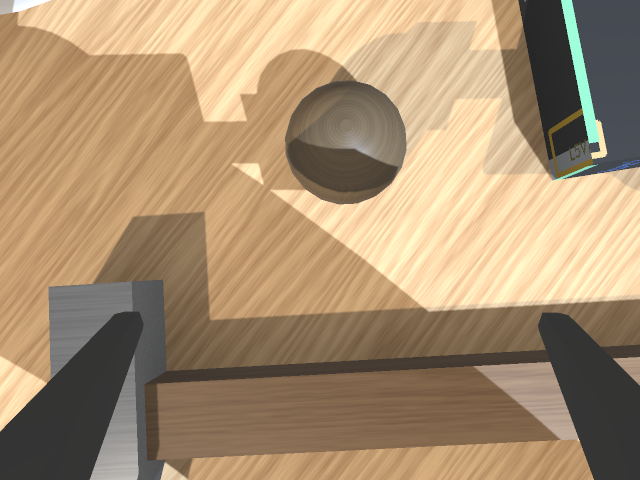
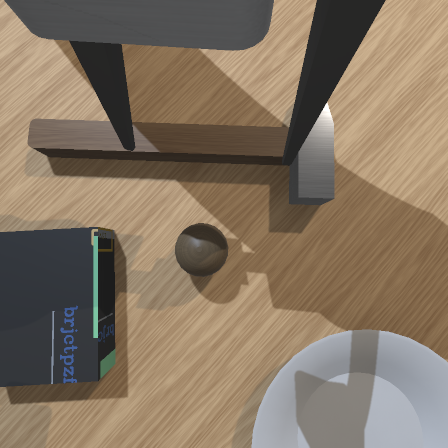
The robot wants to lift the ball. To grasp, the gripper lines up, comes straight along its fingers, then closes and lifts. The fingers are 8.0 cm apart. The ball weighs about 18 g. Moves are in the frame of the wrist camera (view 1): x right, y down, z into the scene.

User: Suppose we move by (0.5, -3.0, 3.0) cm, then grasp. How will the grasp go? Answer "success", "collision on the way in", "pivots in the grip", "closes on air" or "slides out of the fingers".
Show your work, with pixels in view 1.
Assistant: Open fingertips: (202, 189) and (504, 187)
Their height above the table: 4.4 cm
Way in: clear.
Between the pads: nothing. They close 1.1 cm short of it.
Answer: closes on air

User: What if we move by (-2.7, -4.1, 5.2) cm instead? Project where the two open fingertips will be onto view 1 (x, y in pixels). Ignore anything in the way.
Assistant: (117, 159) and (372, 157)

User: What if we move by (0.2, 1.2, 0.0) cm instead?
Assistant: (151, 375) and (550, 378)
